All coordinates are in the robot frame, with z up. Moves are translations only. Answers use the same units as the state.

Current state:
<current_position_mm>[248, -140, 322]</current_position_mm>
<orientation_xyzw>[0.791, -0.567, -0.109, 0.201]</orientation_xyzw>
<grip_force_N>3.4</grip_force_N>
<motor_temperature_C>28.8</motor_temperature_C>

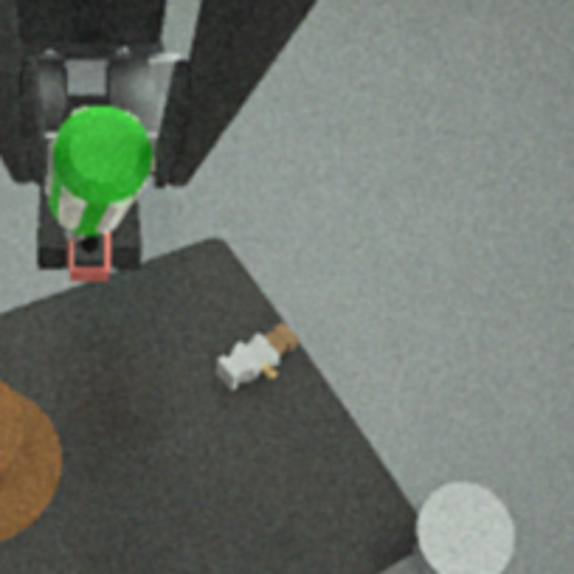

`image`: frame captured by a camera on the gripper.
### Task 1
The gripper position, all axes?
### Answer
[248, -140, 322]

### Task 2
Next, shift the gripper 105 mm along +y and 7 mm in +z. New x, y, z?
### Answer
[248, -35, 329]

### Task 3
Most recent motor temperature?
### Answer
28.8 C
